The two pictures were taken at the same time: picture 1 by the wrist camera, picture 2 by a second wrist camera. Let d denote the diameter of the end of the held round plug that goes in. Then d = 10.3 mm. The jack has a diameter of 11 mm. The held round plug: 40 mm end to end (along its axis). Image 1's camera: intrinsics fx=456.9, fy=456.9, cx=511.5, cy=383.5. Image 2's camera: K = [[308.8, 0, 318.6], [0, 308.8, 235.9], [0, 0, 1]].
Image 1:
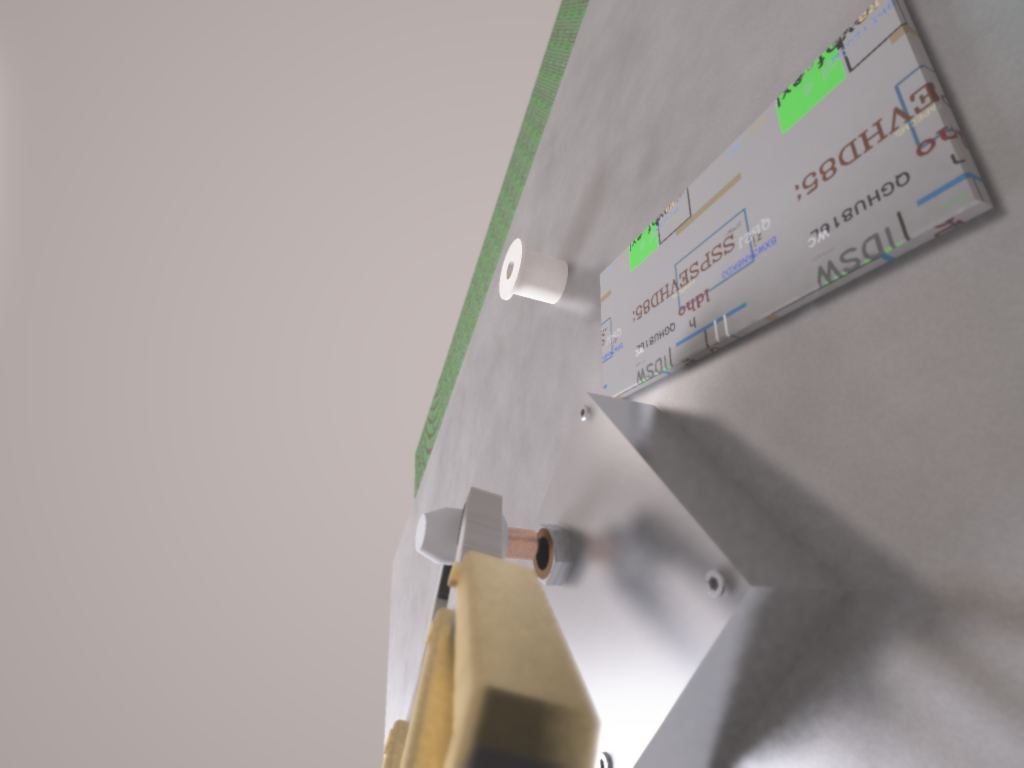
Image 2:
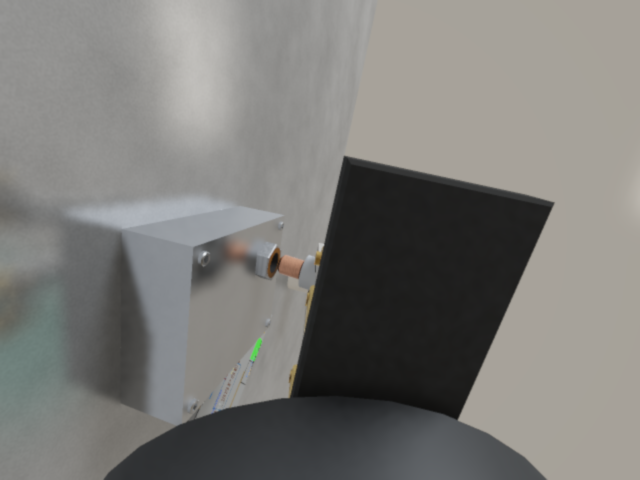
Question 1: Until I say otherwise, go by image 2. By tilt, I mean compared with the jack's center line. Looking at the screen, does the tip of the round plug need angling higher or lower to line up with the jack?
Lower

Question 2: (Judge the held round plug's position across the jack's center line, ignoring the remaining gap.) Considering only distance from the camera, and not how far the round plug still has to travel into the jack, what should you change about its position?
Move it closer to the camera

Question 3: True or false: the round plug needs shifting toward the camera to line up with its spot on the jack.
True
